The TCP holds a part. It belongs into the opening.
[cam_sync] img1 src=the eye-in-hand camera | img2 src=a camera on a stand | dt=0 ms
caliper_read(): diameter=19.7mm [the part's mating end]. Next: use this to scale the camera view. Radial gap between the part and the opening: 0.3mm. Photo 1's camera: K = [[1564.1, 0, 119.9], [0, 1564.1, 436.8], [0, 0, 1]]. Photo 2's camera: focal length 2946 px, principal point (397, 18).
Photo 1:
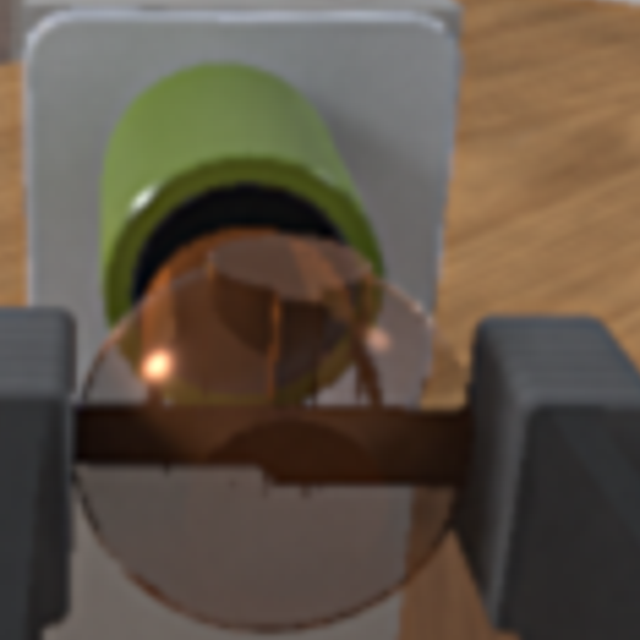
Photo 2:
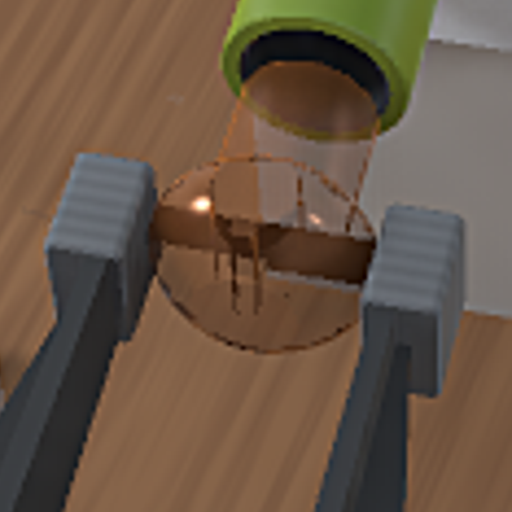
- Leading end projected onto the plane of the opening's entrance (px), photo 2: (315, 93)
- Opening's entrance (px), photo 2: (314, 81)
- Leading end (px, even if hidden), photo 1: (245, 326)
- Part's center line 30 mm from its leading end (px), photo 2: (257, 275)
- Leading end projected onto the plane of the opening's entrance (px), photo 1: (243, 316)
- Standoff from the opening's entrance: 0.25 cm
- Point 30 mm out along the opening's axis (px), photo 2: (261, 251)
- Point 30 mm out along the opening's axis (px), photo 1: (274, 430)
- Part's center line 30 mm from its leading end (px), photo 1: (277, 468)
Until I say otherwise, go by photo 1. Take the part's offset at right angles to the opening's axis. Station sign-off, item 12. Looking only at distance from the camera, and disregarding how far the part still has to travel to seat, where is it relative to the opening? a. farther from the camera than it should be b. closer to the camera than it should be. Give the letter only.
a
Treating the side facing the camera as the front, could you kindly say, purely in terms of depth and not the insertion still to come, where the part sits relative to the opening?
Behind it
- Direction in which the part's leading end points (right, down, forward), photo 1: [-0.01, -0.43, 0.90]
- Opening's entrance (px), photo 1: (243, 291)
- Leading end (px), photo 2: (311, 106)
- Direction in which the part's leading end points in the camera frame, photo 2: [0.22, -0.72, 0.66]
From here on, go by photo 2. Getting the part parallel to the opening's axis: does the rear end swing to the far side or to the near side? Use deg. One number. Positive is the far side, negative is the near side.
1
